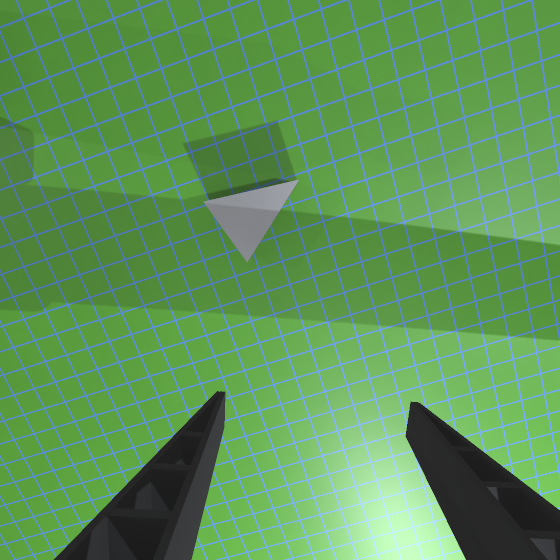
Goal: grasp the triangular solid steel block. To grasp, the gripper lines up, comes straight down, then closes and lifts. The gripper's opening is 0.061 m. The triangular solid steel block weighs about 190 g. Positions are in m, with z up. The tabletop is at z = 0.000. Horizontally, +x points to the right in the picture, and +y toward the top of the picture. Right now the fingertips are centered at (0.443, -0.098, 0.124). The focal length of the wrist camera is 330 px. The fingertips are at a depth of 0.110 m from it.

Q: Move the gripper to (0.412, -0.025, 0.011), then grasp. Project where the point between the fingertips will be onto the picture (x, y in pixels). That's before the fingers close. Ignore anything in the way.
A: (251, 202)

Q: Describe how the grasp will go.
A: It's held firmly, and lifts cleanly.

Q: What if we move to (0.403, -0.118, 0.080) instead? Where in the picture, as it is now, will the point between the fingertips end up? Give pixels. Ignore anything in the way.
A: (223, 397)

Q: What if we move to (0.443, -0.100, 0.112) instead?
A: (313, 400)

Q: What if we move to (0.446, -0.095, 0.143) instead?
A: (335, 444)

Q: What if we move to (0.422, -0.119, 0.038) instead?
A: (265, 361)

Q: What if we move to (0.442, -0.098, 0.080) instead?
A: (304, 357)

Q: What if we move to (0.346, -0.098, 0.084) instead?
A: (92, 360)

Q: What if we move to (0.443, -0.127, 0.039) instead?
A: (301, 374)

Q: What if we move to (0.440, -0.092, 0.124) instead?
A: (307, 396)
